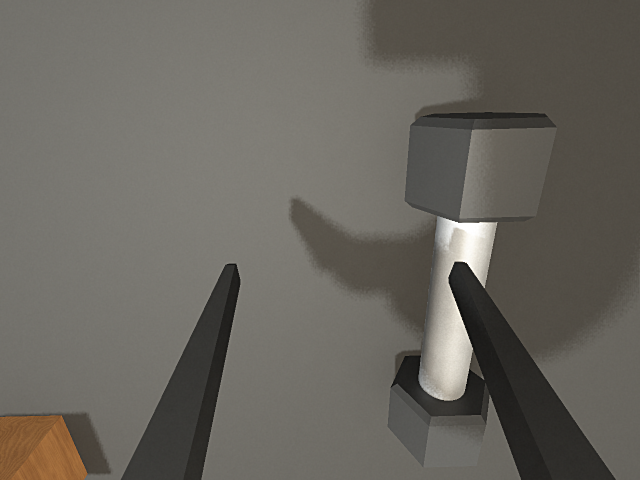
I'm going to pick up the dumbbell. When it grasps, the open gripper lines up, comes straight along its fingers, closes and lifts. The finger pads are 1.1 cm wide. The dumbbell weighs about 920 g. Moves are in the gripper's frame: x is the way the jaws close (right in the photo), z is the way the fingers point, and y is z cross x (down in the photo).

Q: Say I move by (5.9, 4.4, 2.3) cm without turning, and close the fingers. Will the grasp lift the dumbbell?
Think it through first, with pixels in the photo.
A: Open fingertips: (380, 294) and (531, 293)
Their height above the table: 1.9 cm
Way in: clear.
The fingers overlap it by 1.9 cm from their tips.
Width at the pads: 2.3 cm
Once gripped, the pads press on it head-on.
Weight: about 920 g
Center of mass: (453, 304)
The pads can hold that.
Answer: Yes

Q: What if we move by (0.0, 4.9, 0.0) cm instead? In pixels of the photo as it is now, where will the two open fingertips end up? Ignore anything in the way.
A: (256, 344) and (422, 342)

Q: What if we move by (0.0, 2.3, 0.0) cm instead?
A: (248, 310) and (435, 308)

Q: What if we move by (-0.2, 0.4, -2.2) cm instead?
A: (222, 334) and (463, 331)

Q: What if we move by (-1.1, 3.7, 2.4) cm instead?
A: (237, 284) and (393, 283)
